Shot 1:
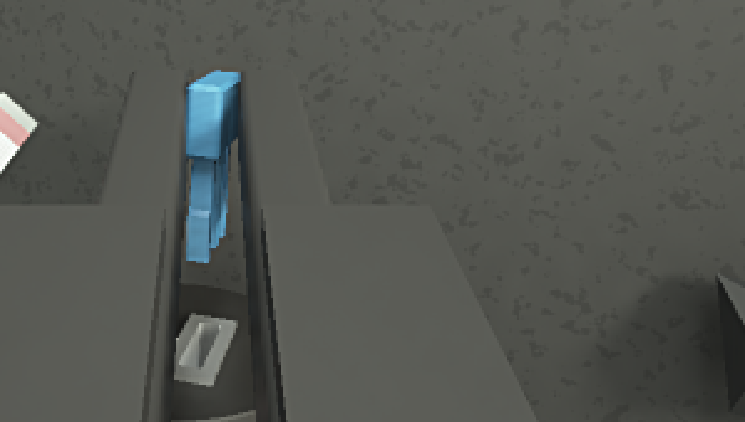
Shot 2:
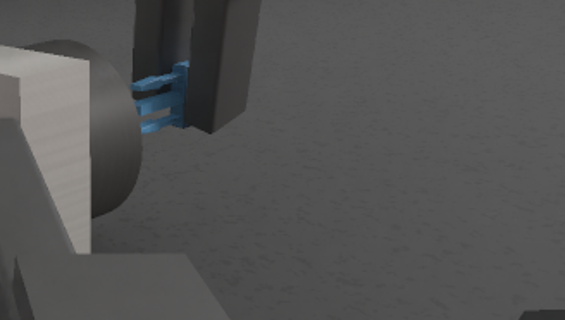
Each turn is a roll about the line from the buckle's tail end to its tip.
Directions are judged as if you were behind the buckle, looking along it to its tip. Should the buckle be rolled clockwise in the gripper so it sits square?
no
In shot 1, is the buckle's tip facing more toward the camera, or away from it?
away
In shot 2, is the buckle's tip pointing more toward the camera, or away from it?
toward
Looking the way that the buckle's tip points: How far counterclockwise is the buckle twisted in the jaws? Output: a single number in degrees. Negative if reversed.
-13.0
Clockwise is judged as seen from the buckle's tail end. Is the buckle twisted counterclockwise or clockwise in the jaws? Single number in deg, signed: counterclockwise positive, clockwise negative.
-13.0
